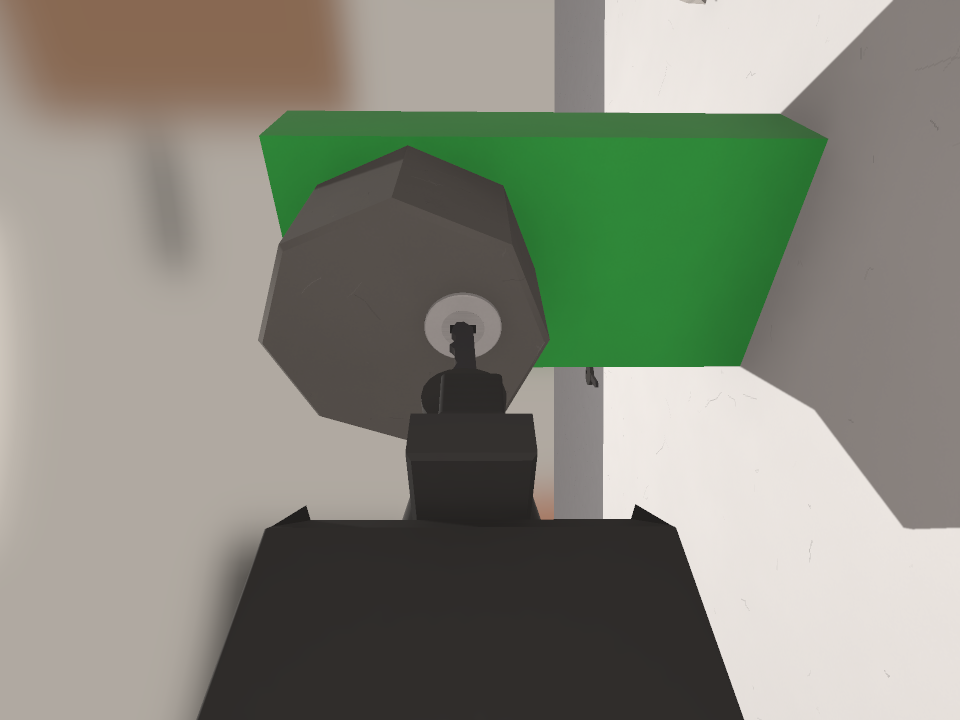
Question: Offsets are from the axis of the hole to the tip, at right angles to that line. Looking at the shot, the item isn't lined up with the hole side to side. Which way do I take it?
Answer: Right
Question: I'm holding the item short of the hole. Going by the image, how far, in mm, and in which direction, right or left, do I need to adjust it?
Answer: 1 mm, right
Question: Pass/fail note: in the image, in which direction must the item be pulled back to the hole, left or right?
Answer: Right
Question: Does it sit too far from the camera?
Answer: No.
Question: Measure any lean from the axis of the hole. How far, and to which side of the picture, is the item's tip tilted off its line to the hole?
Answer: 2° to the left
